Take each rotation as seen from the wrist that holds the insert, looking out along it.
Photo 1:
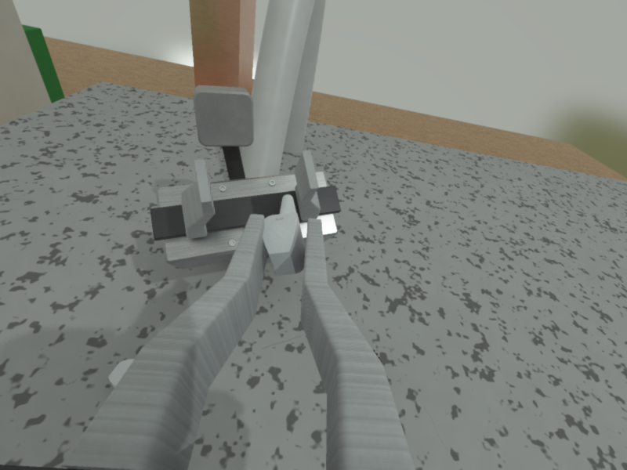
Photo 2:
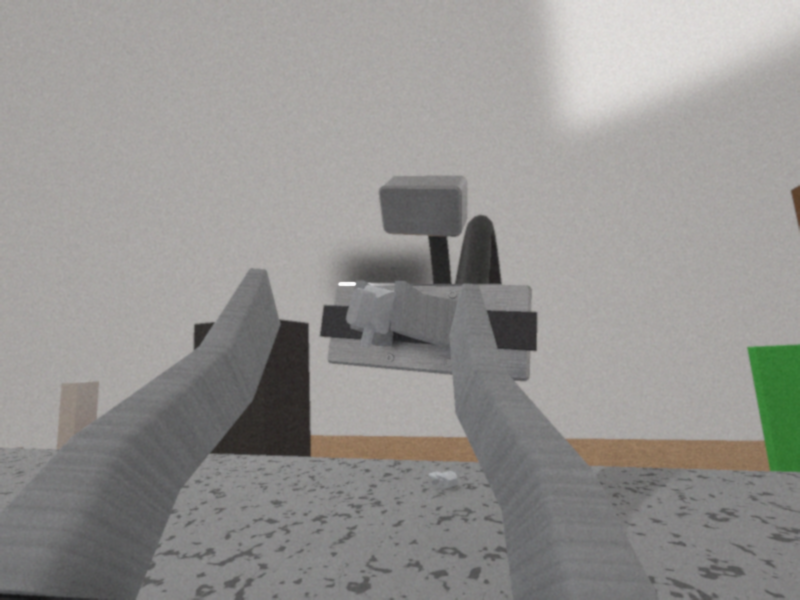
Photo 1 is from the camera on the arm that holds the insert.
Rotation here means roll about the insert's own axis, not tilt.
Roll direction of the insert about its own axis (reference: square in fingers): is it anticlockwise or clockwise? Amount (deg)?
13° anticlockwise
